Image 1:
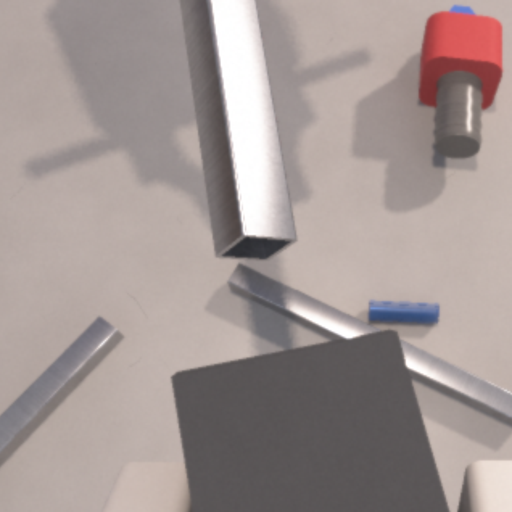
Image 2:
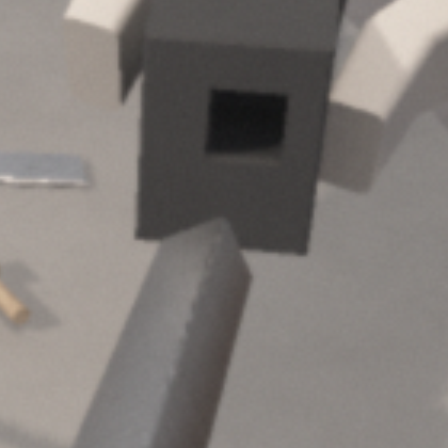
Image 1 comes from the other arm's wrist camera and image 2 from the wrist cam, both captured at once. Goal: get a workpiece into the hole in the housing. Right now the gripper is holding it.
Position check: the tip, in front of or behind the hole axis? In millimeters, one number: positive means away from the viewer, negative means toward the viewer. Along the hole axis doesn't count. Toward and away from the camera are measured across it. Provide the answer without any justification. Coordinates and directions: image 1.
8
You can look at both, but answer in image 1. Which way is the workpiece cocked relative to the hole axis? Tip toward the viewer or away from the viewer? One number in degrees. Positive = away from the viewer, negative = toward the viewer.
8
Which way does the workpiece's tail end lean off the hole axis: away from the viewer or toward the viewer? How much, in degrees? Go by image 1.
toward, 8 degrees
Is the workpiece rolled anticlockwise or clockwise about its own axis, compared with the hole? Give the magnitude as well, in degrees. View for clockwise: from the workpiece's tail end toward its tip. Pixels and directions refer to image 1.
anticlockwise, 29 degrees
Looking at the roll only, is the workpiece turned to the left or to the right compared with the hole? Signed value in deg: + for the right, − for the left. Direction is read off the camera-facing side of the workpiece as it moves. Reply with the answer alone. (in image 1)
29
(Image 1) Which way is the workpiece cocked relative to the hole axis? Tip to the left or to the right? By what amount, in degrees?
left, 3 degrees
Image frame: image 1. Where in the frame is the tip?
[256, 248]
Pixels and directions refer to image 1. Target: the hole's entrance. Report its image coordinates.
[269, 383]
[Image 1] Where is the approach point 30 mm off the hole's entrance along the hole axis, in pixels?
[230, 197]
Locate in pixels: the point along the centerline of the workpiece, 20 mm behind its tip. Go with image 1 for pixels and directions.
[239, 137]
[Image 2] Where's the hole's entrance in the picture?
[245, 128]
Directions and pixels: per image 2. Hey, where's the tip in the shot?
[206, 260]
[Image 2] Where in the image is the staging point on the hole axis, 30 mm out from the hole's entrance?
[228, 229]
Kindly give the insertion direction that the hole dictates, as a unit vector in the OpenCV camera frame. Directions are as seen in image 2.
[0.18, -0.62, 0.76]
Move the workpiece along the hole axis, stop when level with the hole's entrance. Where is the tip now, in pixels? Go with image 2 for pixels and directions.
[221, 175]
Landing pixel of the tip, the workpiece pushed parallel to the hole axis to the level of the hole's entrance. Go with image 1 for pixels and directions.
[289, 394]
